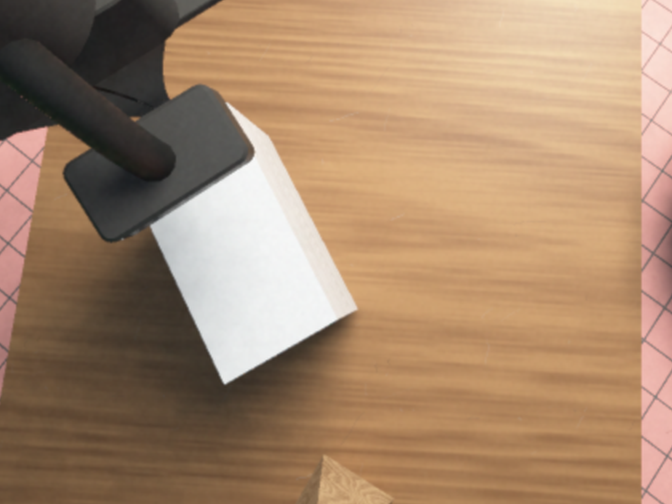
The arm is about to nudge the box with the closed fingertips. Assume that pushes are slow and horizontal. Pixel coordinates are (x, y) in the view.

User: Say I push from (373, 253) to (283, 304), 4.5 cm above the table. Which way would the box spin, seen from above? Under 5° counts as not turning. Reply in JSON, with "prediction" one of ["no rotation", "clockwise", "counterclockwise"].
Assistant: {"prediction": "clockwise"}
